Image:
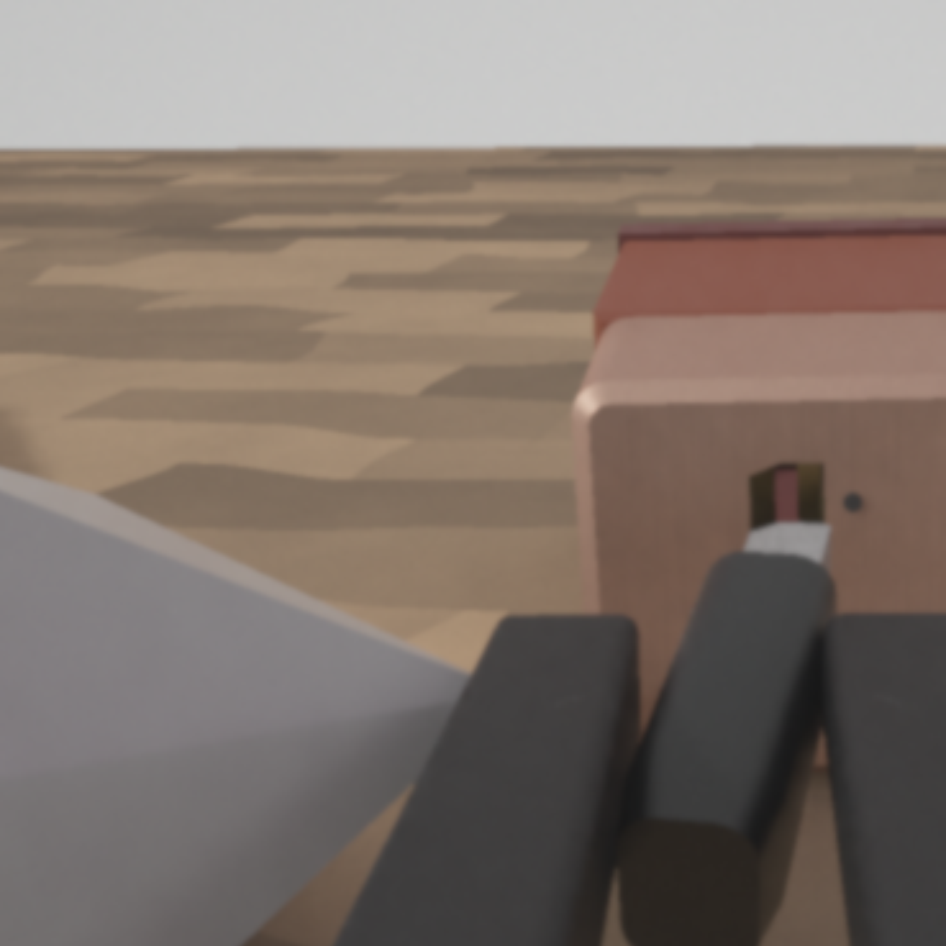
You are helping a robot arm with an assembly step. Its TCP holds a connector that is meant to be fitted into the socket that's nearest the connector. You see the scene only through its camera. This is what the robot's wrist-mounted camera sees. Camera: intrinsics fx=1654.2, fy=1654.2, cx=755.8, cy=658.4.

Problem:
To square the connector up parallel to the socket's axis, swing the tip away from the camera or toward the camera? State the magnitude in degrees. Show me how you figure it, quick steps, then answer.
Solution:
If it were straight, the connector would be seen about 20° from end-on
It's seen about 28° from end-on
Its back end leans 28 - 20 = 8° away from the camera, so its tip points toward the camera
Answer: 8° away
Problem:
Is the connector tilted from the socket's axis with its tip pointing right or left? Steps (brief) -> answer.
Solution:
Tip at (790, 561)
30 mm back along its center line: (736, 739)
If it were straight, that would be at (799, 696)
The difference has a component of 66.4 px left
At about 13.32 px/mm, that's 66.4 / 13.32 = 5.0 mm
Its back end leans asin(5.0 / 30) = 10° that way, so its tip points right
Answer: Right
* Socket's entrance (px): (787, 503)
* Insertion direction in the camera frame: [0.00, -0.39, 0.92]
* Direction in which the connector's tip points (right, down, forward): [0.16, -0.50, 0.85]
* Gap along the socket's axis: 17.4 mm
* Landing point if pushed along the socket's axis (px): (787, 503)
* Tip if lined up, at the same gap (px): (790, 560)
